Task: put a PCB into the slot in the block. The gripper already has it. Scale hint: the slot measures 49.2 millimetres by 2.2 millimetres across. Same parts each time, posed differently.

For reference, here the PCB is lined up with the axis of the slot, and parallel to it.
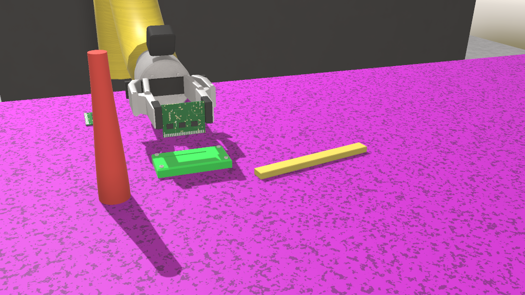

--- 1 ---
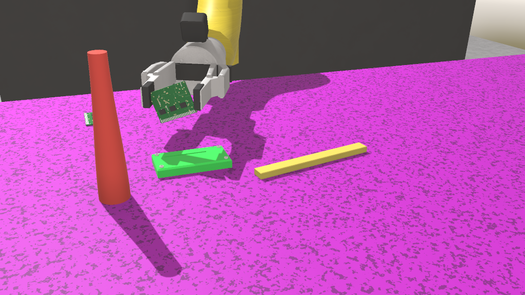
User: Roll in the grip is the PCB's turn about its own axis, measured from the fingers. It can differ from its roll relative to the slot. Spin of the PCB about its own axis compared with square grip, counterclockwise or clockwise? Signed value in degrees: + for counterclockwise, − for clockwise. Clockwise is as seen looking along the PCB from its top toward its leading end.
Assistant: -7
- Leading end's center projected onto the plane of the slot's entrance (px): [180, 147]
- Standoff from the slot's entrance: 38 mm

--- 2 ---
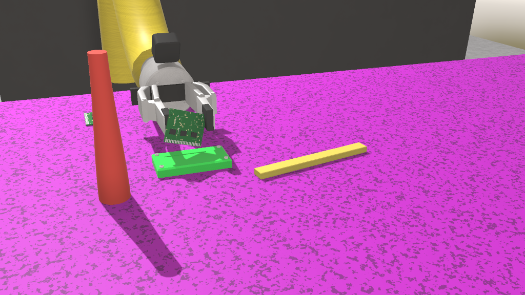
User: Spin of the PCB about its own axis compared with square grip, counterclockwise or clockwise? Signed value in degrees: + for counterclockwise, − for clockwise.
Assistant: +19
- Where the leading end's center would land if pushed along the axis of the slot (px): [183, 155]
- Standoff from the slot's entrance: 14 mm

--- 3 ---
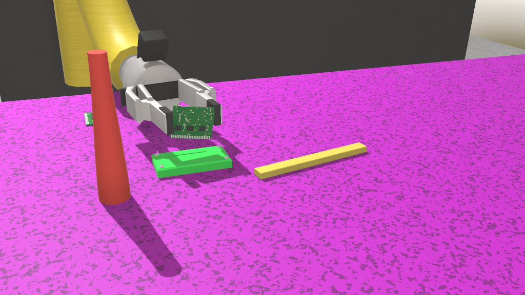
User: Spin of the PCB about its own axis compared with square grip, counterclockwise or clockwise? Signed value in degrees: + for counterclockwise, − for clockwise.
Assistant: -9
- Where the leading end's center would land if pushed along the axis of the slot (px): [191, 153]
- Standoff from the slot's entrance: 19 mm
